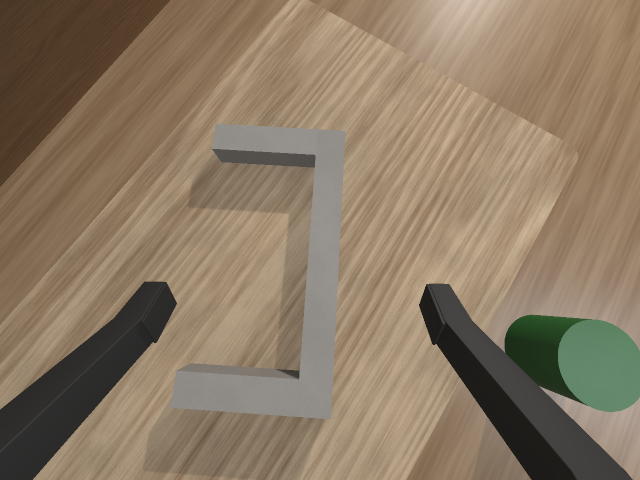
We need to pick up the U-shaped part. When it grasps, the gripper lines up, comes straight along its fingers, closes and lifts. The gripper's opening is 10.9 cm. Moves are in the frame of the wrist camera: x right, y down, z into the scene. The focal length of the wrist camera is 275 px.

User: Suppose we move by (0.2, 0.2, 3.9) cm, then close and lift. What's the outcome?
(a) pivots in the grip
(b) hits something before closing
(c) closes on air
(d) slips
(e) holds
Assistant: e
